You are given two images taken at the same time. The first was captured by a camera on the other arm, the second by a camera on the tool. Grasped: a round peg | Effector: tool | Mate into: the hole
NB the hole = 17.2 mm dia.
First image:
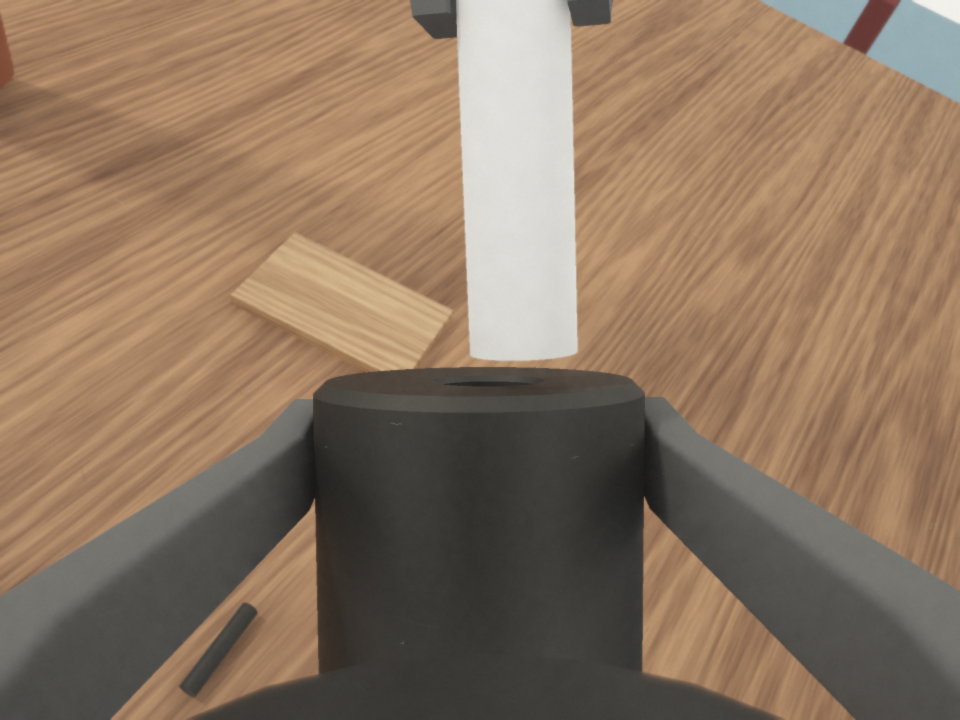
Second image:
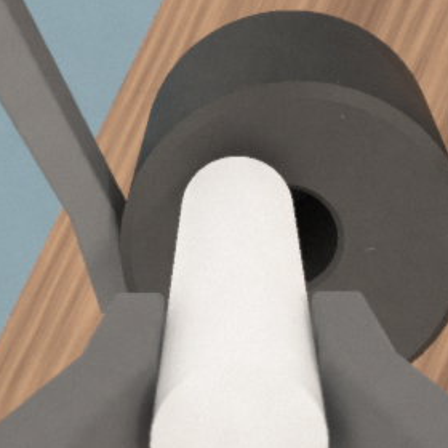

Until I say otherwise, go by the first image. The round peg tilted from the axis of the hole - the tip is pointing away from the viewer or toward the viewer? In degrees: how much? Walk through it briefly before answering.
Tip at (523, 352)
50 mm back along its center line: (513, 18)
If it were straight, that would be at (523, 26)
The difference has a component of 9.0 px toward the viewer
At about 2.34 px/mm, that's 9.0 / 2.34 = 3.8 mm
Its rear end leans asin(3.8 / 50) = 4° that way, so its tip points away from the viewer
Final answer: 4° away

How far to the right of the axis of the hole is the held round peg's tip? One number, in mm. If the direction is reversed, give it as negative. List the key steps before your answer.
Tip at (523, 352), hole at (487, 380)
Gap along the axis ≈ 5.2 mm
Pushed straight in, it lands at (523, 385)
Its miss has a component of 36.4 px to the right
Scale that way ≈ 6.13 px/mm
Offset = 36.4 / 6.13 = 5.9 mm
Final answer: 5.9

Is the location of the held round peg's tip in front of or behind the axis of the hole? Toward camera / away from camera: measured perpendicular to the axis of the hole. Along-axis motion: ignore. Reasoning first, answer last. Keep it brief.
The first image: tip at (523, 352), hole at (487, 380)
The second image: tip at (237, 210), hole at (283, 241)
Let g be the gap along the axis, d the offset away from the first image's camera, and s the offset to the right in the first image
s ≈ 5.9 mm
In the first image it looks 4.4 mm out along the axis: 1.0 g + 0.1 d = 4.4
In the second image it looks -5.0 mm out along the axis: 0.39 g + 0.91 d + 0.1 s = -5.0
Solving: g = 5.2 mm, d = -8.4 mm
Final answer: in front

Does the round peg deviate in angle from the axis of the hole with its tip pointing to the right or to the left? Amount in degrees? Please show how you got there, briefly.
Tip at (523, 352)
50 mm back along its center line: (513, 18)
If it were straight, that would be at (523, 26)
The difference has a component of 10.2 px to the left
At about 6.64 px/mm, that's 10.2 / 6.64 = 1.5 mm
Its rear end leans asin(1.5 / 50) = 2° that way, so its tip points to the right
Final answer: 2° right
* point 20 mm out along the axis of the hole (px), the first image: (486, 261)
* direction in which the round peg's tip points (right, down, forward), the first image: [0.04, 0.99, 0.15]
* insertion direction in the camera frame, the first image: [0.01, 1.00, 0.07]
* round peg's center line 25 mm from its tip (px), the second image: (237, 265)
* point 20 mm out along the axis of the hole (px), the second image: (286, 296)
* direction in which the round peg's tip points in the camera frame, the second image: [0.01, -0.30, 0.95]
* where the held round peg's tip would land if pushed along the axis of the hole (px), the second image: (237, 197)

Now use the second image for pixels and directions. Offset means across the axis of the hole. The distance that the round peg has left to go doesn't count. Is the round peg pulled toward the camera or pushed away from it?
pulled
